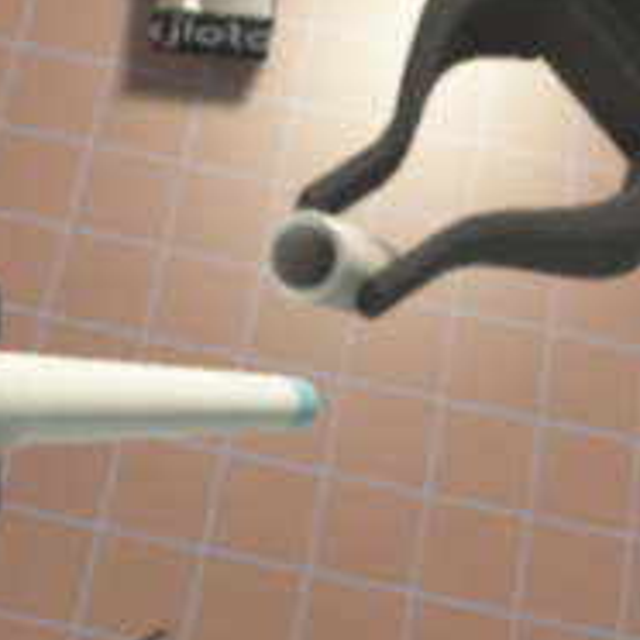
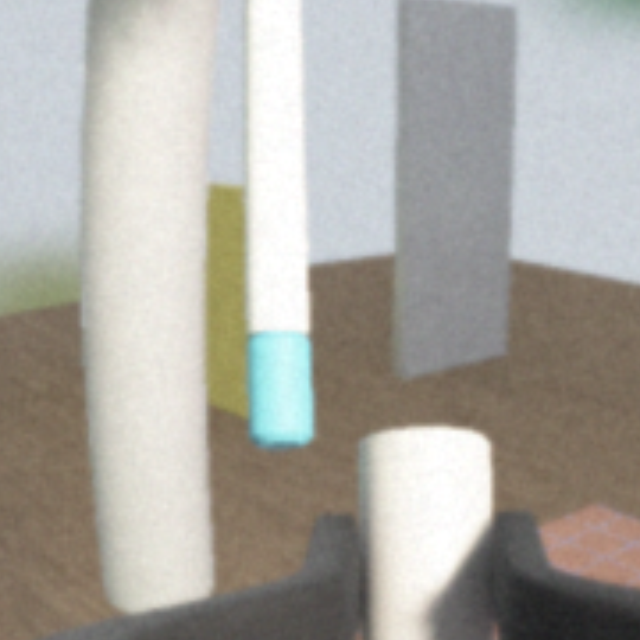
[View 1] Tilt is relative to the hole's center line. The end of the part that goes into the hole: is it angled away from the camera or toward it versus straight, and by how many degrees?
Away from the camera, 4°
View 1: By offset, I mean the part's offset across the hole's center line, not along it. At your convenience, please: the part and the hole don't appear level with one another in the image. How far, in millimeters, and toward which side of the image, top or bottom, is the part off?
Toward the bottom, 23.7 mm
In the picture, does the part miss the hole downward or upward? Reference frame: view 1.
It misses downward in the picture.
